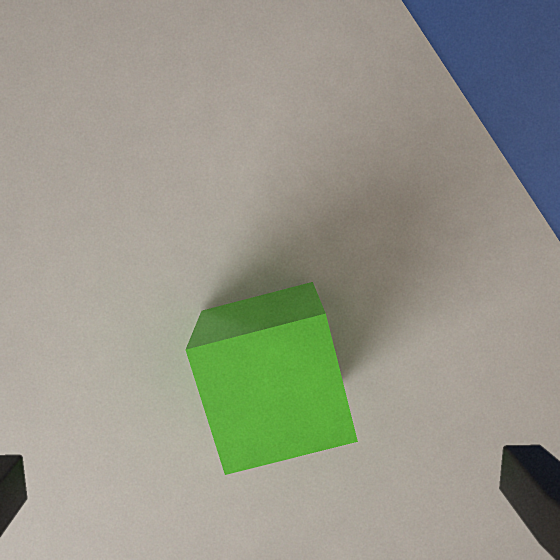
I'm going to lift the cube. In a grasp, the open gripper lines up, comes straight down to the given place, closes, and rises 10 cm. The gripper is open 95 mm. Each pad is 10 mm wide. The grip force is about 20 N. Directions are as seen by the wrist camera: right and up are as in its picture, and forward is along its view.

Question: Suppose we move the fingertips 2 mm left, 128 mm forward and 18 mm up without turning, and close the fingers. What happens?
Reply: It's held firmly, and lifts cleanly.

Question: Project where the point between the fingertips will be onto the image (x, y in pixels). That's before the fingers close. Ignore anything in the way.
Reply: (268, 326)

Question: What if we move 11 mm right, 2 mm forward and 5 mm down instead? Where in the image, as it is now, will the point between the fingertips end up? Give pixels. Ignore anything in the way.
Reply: (319, 491)

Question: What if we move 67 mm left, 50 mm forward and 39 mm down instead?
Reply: (41, 546)

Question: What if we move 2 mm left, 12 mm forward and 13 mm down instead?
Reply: (258, 509)
